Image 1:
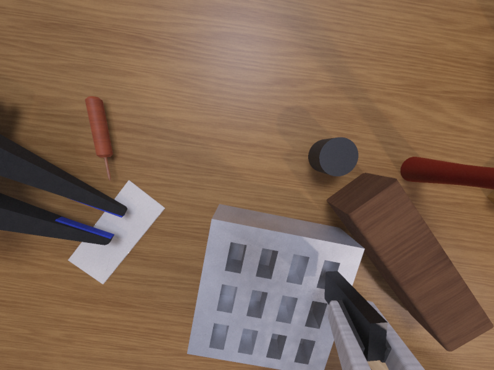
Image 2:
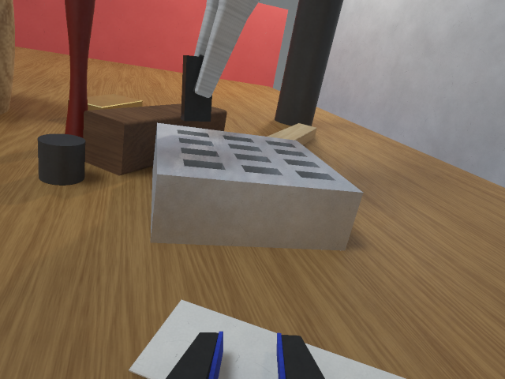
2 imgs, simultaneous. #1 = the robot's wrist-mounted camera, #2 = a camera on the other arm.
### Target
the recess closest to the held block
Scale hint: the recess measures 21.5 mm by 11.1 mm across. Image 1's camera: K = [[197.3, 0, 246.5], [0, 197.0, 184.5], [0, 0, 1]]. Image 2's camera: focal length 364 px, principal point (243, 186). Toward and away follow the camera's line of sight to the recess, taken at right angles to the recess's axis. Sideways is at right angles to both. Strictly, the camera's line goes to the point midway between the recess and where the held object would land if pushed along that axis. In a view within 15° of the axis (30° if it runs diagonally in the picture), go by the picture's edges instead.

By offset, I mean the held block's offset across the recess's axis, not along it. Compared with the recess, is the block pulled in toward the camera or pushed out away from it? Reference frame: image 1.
Pulled in
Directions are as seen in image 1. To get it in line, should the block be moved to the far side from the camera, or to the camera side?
To the far side from the camera, 1.3 mm.
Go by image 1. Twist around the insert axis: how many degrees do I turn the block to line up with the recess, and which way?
12°, clockwise
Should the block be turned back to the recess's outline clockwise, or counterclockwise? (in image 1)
clockwise
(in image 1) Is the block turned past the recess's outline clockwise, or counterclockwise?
counterclockwise
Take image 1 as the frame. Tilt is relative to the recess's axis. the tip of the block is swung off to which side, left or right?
left
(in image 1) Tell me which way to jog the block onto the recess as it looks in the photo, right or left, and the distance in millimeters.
Right, 1.7 millimeters
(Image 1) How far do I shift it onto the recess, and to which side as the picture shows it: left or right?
1.7 mm to the right
